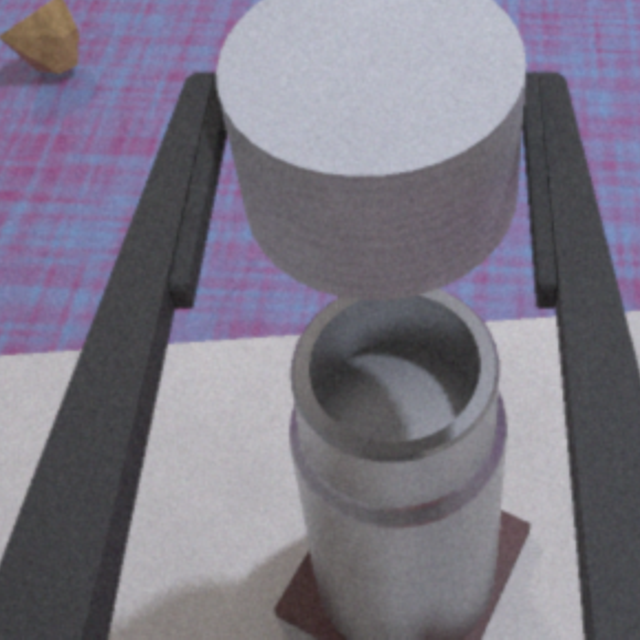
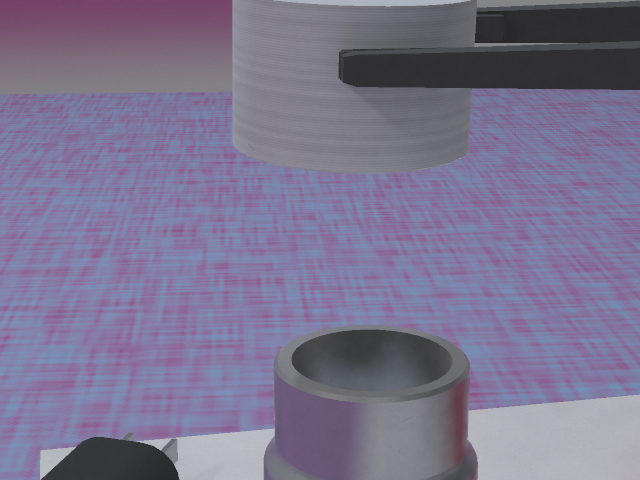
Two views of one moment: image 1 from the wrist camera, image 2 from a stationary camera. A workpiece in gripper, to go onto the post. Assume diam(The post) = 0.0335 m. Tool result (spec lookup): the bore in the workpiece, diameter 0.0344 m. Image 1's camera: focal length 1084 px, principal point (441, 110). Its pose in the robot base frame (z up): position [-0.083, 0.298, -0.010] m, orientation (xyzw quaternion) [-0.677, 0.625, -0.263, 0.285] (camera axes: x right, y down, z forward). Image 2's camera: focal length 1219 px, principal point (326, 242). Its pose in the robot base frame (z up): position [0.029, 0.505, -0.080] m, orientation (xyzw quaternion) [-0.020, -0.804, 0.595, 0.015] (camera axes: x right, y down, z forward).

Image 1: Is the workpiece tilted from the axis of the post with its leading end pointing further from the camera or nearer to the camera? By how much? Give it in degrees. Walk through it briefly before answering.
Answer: If it were straight, the workpiece would be seen about 42° from end-on
It's seen about 40° from end-on
Its rear end leans 42 - 40 = 2° nearer to the camera, so its leading end points further from the camera
Final answer: 2° further
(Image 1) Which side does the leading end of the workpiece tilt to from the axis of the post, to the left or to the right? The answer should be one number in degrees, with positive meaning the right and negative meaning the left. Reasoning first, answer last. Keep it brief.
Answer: Leading end at (382, 188)
20 mm back along its center line: (373, 84)
If it were straight, that would be at (375, 81)
The difference has a component of 2.3 px to the left
At about 8.0 px/mm, that's 2.3 / 8.0 = 0.3 mm
Its rear end leans asin(0.3 / 20) = 1° that way, so its leading end points to the right
Final answer: +1
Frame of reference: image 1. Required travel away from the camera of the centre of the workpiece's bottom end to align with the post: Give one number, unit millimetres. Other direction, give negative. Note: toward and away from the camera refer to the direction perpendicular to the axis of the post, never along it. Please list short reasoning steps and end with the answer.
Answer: Image 1: leading end at (382, 188), post at (395, 363)
Image 2: leading end at (350, 144), post at (371, 358)
Let g be the gap along the axis, d the offset away from image 1's camera, and s the offset to the right in image 1
s ≈ -0.5 mm
In image 1 it looks 23.7 mm out along the axis: 0.54 g + 0.84 d = 23.7
In image 2 it looks 34.1 mm out along the axis: 0.92 g - 0.09 d + 0.37 s = 34.1
Solving: g = 37.7 mm, d = 4.0 mm
Final answer: -4.0
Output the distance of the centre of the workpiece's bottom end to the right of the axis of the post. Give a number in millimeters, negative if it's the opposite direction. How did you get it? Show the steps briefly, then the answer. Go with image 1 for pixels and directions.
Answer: Leading end at (382, 188), post at (395, 363)
Gap along the axis ≈ 37.5 mm
Pushed straight on, it lands at (390, 341)
Its miss has a component of 3.0 px to the left
Scale that way ≈ 6.22 px/mm
Offset = 3.0 / 6.22 = 0.5 mm
Final answer: -0.5
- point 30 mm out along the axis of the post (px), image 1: (388, 245)
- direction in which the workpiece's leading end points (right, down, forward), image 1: [0.01, 0.70, 0.71]
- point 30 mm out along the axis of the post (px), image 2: (373, 187)
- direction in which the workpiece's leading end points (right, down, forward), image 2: [-0.02, 0.95, 0.30]
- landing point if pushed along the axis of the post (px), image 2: (348, 361)
